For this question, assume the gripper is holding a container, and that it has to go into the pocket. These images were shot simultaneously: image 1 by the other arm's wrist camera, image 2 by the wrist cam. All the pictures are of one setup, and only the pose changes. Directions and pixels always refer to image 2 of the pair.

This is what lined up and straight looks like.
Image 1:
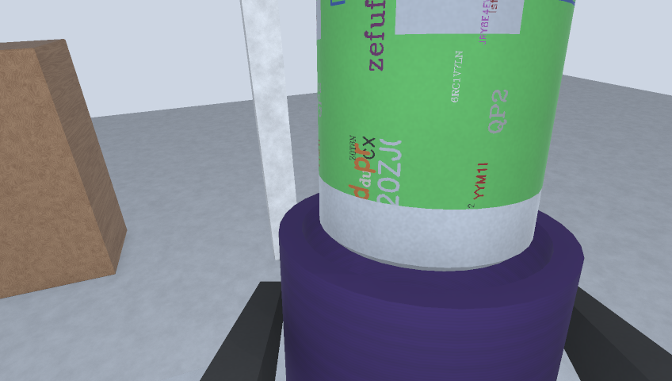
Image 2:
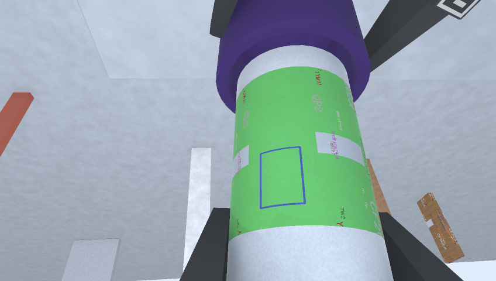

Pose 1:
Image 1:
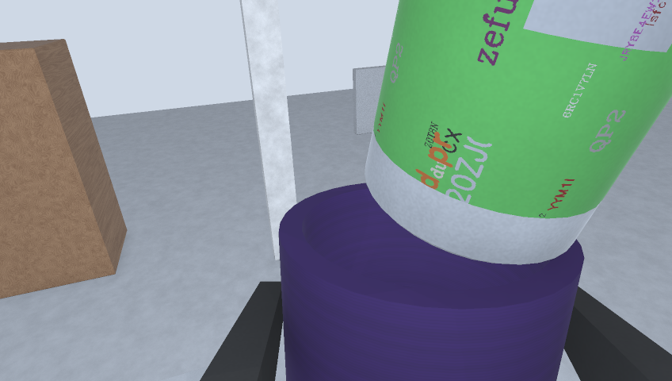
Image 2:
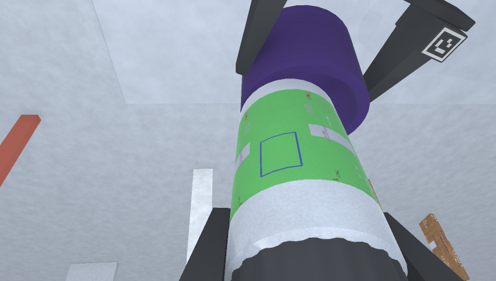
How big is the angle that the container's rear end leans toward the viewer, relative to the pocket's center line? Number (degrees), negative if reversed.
18.5
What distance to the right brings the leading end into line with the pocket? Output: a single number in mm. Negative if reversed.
10.2
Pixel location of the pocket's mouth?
(303, 115)
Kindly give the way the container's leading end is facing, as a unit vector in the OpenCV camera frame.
[0.02, -0.57, 0.82]

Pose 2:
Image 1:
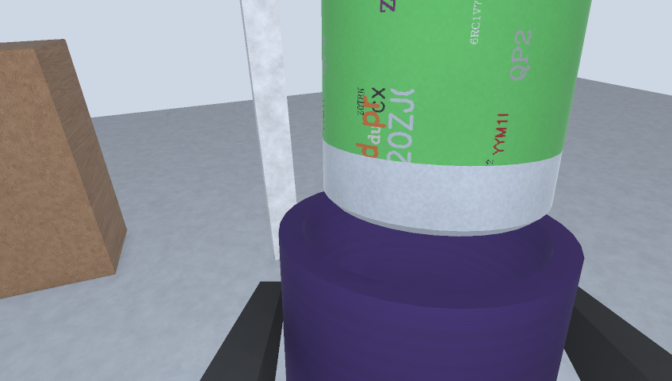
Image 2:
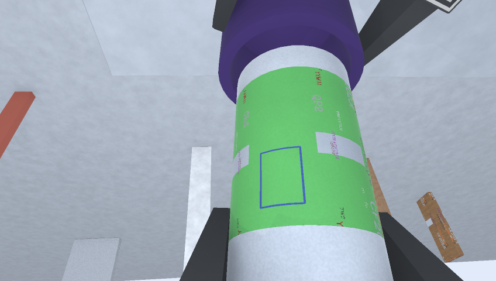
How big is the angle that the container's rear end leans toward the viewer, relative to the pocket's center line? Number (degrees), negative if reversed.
0.1
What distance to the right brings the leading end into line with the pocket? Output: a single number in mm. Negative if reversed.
-0.6
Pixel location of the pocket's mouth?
(289, 77)
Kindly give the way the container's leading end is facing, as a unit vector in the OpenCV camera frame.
[0.02, -0.85, 0.53]
